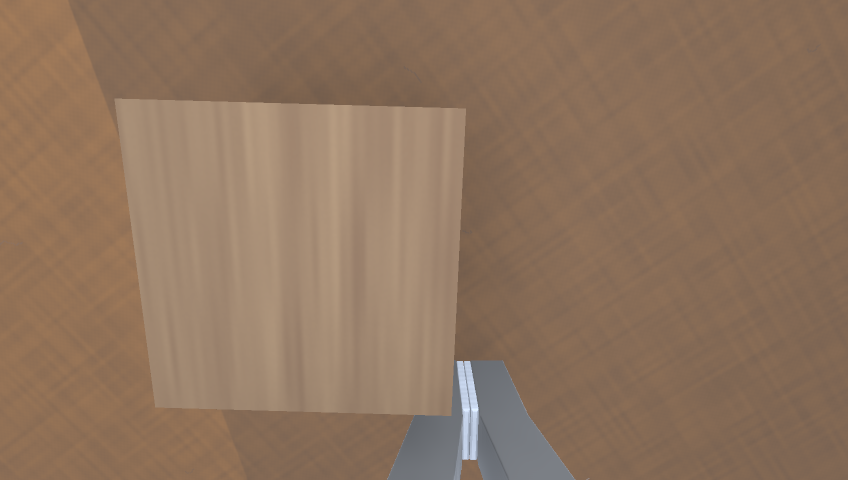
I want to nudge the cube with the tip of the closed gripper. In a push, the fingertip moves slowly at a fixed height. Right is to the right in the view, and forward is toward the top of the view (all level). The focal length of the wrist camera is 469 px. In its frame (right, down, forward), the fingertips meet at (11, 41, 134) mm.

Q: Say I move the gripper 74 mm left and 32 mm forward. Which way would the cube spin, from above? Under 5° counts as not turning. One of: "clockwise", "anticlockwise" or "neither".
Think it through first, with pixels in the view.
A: The push goes from (462, 382) to (188, 275).
In the view, it goes mostly left.
The center of mass is at (329, 232). Projected to the push's height, it's at (341, 219).
The push's line passes below the center of mass.
Pushing left, below the center of mass, turns it clockwise.
Answer: clockwise

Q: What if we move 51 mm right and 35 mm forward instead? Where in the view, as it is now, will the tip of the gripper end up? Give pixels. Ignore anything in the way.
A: (659, 264)

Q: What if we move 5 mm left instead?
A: (446, 382)
